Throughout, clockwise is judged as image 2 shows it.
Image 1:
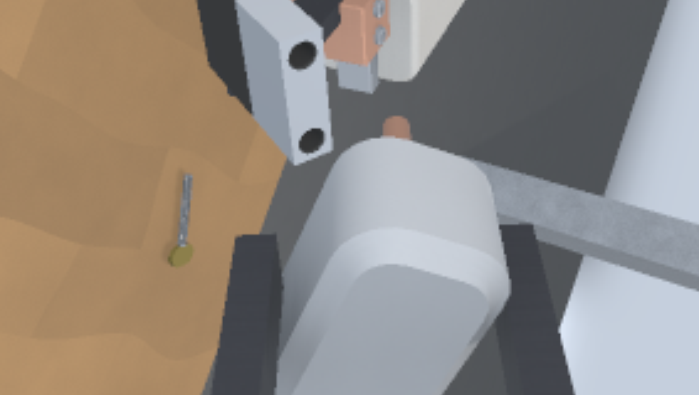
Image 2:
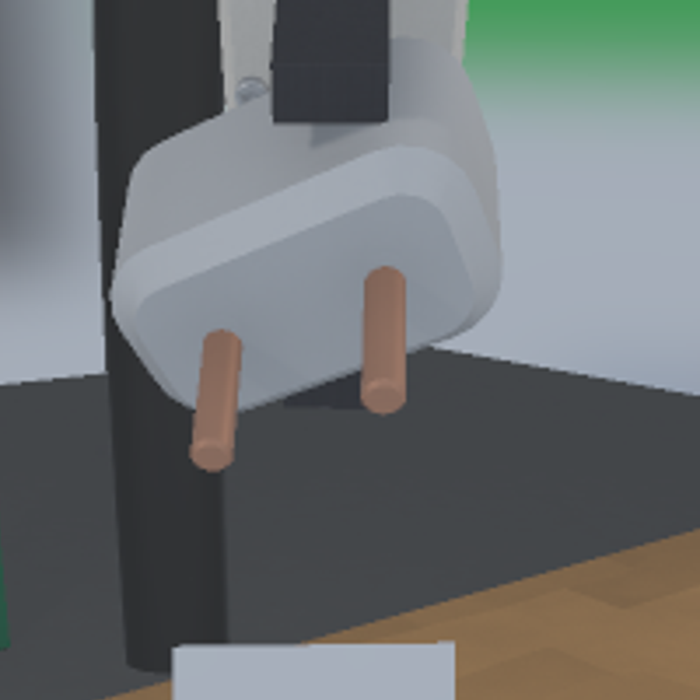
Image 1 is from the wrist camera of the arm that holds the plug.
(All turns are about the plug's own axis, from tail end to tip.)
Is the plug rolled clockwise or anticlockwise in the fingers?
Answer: anticlockwise
